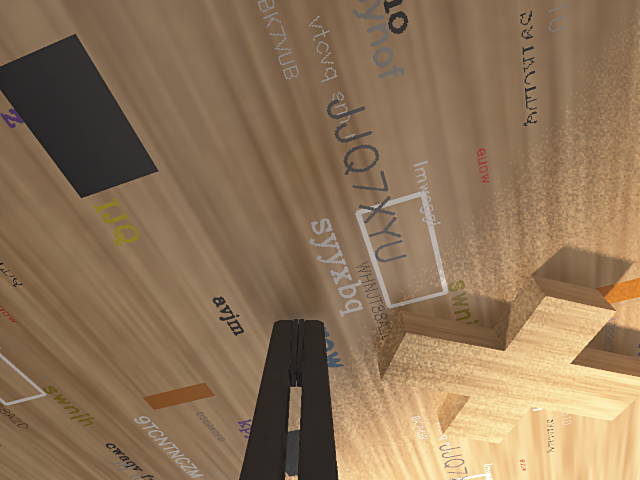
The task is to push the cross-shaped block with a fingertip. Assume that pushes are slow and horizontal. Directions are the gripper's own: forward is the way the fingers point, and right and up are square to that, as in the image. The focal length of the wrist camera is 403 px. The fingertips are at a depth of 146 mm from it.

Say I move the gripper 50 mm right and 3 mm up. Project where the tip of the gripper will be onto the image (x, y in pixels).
(437, 320)

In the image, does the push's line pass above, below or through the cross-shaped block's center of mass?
Above it

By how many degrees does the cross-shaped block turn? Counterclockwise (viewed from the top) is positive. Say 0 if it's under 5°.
-11
